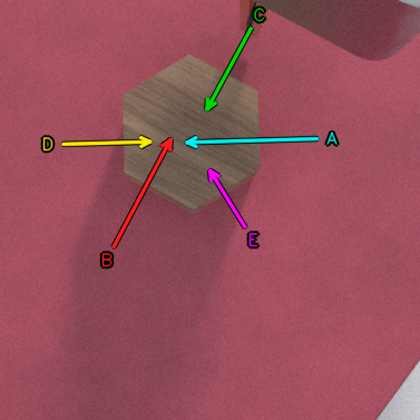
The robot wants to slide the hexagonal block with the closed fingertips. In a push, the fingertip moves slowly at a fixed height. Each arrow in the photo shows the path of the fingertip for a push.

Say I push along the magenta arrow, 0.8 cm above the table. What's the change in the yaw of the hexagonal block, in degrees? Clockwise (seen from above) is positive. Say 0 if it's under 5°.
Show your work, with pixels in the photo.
The push goes from (244, 227) to (210, 170).
In the photo, it goes mostly up.
The center of mass is at (191, 137).
The push's line passes through the center of mass.
Pushing up, through the center of mass, slides it with almost no turn.
Answer: 0
